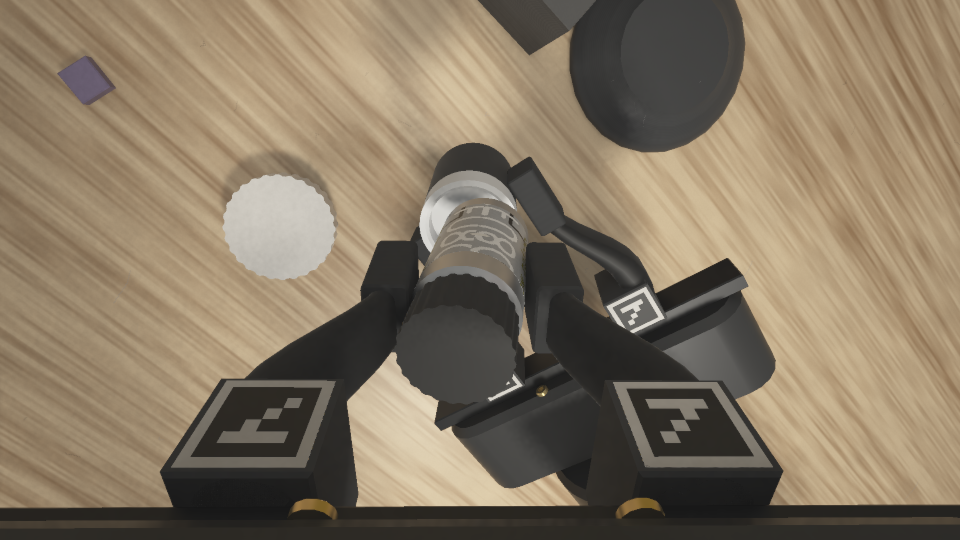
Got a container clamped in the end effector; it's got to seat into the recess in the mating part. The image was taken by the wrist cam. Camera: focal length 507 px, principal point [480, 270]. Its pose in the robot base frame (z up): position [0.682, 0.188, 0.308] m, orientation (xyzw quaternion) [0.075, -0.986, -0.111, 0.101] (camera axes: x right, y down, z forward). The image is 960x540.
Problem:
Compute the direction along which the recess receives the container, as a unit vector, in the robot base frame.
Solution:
[-0.15, -0.30, -0.94]
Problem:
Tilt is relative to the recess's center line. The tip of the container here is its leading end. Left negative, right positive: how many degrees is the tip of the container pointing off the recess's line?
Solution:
5°
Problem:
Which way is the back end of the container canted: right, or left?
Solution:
It's canted left.
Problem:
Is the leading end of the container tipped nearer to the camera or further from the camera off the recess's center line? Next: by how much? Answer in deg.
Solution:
1 degree further
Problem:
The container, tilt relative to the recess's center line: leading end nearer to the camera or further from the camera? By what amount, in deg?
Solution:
1 degree further
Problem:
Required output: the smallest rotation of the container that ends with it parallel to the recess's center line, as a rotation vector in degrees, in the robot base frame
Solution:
[0, -5, 2]
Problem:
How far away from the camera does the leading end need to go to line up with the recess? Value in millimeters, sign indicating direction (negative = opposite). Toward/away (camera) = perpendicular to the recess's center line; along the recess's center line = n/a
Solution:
4.9
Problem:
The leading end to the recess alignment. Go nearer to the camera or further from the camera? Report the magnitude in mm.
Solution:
4.9 mm further
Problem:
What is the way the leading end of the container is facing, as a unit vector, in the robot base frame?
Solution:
[-0.24, -0.29, -0.93]
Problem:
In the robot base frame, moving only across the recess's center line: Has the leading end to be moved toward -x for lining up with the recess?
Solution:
No
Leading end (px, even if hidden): [485, 236]
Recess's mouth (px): [468, 227]
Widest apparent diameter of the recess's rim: 81 px
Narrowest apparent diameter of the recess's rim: 73 px
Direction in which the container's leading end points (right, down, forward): [0.11, -0.47, 0.88]
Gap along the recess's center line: 15.7 mm
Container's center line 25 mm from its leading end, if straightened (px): [484, 281]
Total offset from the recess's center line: 7.2 mm
